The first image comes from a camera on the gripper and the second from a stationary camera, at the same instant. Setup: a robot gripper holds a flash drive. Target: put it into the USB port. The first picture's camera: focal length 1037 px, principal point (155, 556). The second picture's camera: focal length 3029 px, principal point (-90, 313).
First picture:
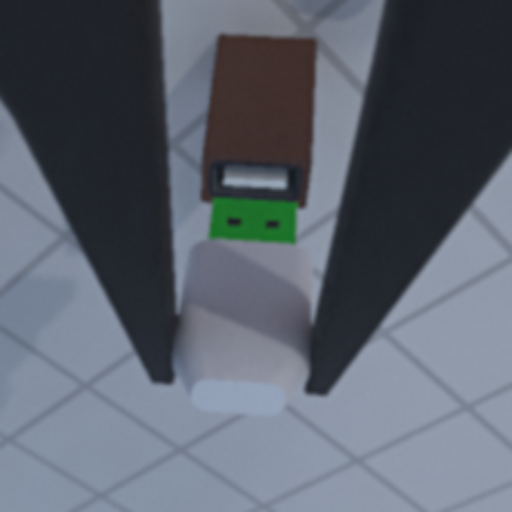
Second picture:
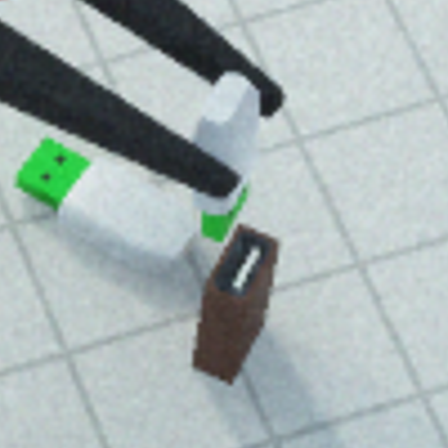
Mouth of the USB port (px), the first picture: (255, 181)
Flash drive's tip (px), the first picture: (254, 212)
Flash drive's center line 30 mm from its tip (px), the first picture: (241, 353)
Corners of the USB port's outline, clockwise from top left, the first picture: (214, 164), (298, 169), (295, 198), (213, 193)
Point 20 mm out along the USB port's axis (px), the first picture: (247, 271)
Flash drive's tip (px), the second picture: (224, 215)
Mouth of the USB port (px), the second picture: (242, 264)
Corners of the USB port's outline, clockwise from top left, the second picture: (243, 233), (268, 244), (241, 295), (216, 284)
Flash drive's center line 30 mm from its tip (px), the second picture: (225, 123)
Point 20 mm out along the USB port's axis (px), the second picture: (252, 209)
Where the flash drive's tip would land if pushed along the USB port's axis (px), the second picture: (218, 252)
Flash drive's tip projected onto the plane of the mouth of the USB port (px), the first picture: (259, 152)

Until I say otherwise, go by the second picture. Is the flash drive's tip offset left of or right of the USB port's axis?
Left

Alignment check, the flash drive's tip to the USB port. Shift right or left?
Right

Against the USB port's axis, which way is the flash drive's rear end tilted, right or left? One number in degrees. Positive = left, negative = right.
5

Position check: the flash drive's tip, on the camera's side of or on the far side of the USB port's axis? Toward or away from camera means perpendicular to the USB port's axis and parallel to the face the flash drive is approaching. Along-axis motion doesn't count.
Far side

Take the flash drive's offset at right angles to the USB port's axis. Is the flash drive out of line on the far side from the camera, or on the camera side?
On the far side from the camera, 2 mm.

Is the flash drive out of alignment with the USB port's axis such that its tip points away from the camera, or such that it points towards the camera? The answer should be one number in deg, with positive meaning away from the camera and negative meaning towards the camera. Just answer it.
-1

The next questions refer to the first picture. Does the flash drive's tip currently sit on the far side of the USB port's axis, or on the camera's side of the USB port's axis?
Camera's side

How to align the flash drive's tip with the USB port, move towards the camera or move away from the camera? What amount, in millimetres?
Away, 5 mm
